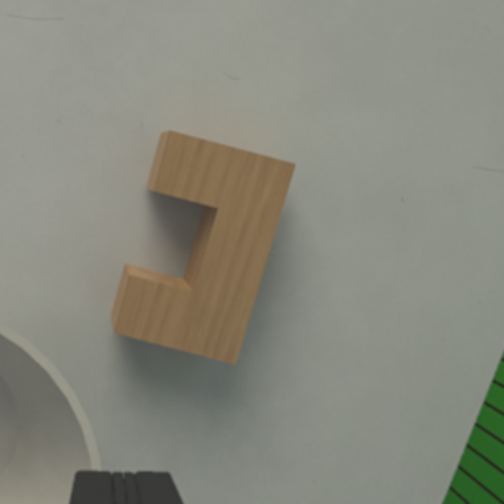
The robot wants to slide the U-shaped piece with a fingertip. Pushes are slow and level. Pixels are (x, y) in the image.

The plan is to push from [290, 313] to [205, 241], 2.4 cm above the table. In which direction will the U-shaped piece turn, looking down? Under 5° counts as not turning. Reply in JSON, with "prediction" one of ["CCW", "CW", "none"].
{"prediction": "none"}
